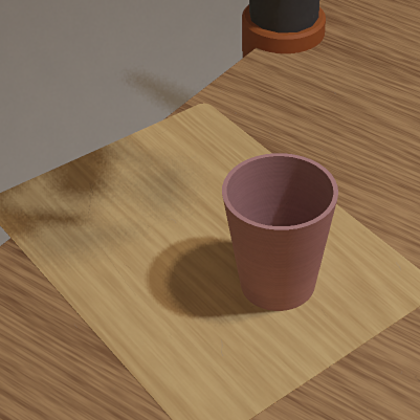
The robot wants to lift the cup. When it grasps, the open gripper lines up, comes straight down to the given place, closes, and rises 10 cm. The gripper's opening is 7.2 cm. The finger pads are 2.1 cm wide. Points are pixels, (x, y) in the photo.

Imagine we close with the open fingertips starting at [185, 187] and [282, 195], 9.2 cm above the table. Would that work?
Yes
